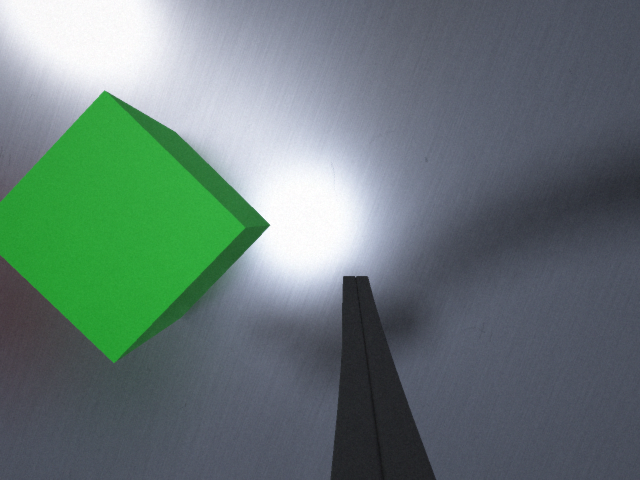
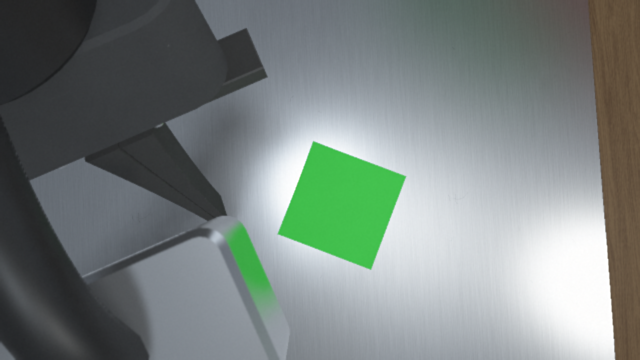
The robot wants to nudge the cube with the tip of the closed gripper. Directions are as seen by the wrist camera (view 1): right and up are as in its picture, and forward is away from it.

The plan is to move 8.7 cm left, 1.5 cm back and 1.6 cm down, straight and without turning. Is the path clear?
No.
